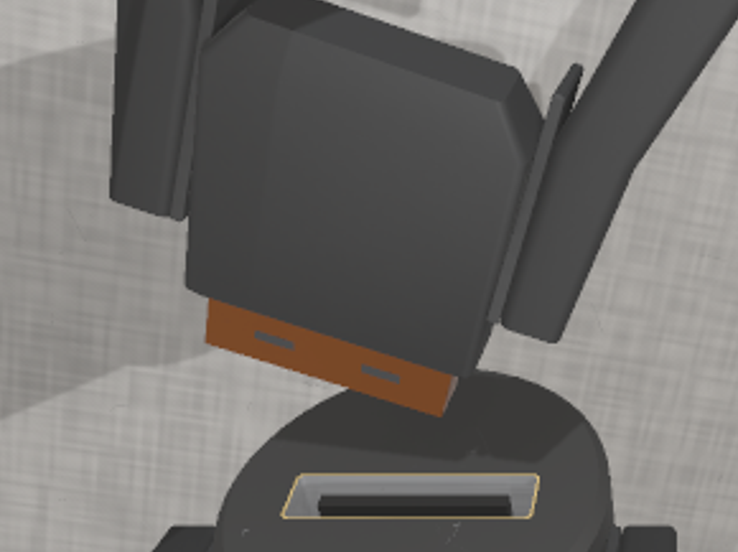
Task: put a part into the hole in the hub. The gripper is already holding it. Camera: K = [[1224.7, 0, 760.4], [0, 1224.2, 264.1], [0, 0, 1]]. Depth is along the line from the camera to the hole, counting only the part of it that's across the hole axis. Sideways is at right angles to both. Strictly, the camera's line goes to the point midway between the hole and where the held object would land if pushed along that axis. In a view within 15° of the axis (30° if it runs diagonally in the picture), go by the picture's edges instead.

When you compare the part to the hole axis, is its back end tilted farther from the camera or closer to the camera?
closer

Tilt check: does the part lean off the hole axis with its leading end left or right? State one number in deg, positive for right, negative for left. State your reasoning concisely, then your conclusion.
Leading end at (333, 365)
30 mm back along its center line: (364, 183)
If it were straight, that would be at (279, 168)
The difference has a component of 77.8 px right
At about 9.13 px/mm, that's 77.8 / 9.13 = 8.5 mm
Its back end leans asin(8.5 / 30) = 16° that way, so its leading end points left
Answer: -16

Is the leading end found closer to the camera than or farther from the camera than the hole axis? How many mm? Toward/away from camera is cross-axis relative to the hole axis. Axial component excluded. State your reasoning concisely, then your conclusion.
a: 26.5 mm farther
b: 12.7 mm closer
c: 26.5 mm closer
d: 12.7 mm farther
Leading end at (333, 365), hole at (412, 496)
Gap along the axis ≈ 14.3 mm
Pushed straight in, it lands at (355, 444)
Its miss has a component of 65.7 px farther from the camera
Scale that way ≈ 5.16 px/mm
Offset = 65.7 / 5.16 = 12.7 mm
Answer: d

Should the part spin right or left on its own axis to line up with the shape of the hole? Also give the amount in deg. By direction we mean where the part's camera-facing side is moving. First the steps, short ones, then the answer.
Across its leading end, its midline runs from (215, 328) to (449, 402)
Matched to the hole, that would run from (210, 336) to (452, 393)
So it's rolled about 6° left
Answer: right, 6°
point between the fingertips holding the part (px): (353, 251)
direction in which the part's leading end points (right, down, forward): [-0.32, 0.75, 0.58]
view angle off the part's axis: 45°
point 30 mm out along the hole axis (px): (369, 316)
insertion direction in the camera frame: [0.00, 0.81, 0.59]
